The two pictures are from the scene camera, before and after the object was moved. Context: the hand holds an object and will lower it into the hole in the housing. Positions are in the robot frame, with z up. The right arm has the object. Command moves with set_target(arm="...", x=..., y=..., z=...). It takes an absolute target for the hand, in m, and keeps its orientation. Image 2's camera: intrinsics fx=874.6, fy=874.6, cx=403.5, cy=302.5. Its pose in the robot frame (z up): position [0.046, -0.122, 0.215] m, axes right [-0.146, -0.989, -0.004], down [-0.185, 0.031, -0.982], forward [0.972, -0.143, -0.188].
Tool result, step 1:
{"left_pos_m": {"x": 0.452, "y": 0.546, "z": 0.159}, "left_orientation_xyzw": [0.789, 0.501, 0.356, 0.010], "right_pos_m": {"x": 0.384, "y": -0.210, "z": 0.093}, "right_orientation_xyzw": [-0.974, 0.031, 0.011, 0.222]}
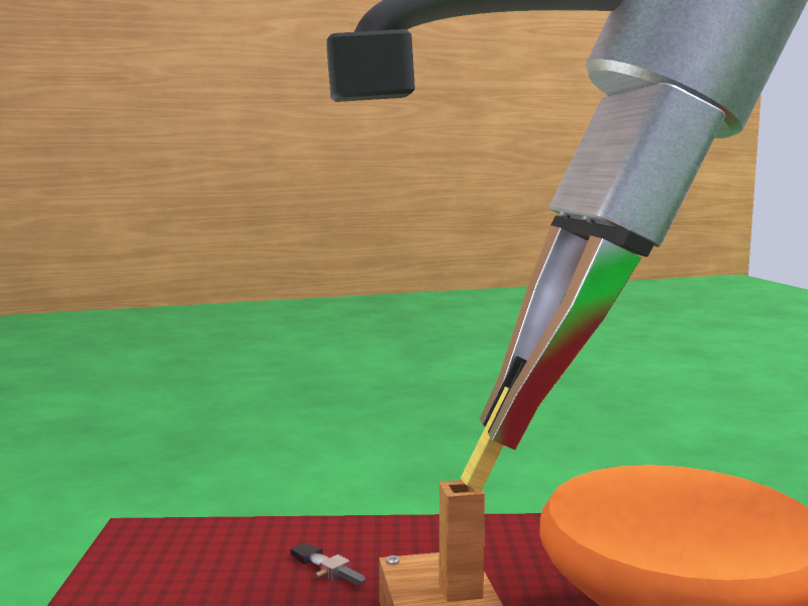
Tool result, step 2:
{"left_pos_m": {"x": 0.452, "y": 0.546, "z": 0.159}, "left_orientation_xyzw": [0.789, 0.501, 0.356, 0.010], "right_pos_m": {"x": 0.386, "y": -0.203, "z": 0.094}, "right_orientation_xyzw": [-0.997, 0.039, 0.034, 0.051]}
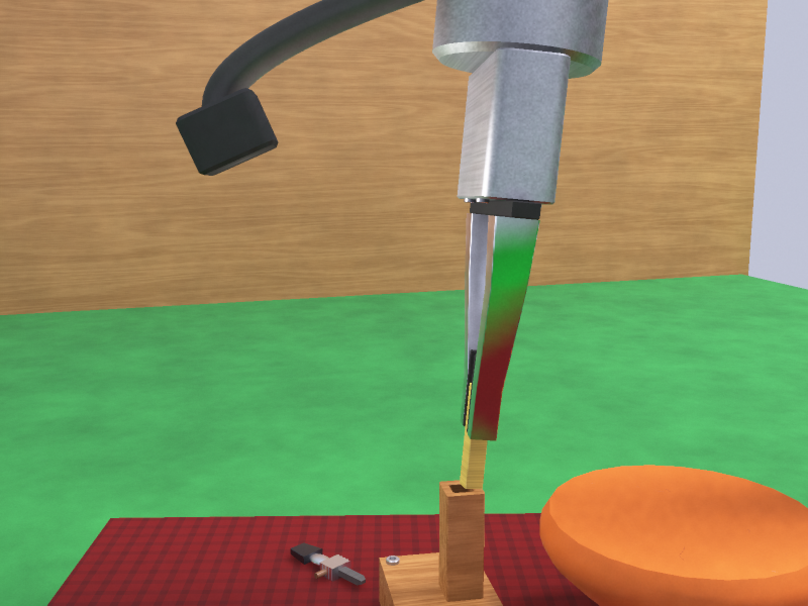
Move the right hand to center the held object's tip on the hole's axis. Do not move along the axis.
set_target(arm="right", x=0.387, y=-0.199, z=0.094)
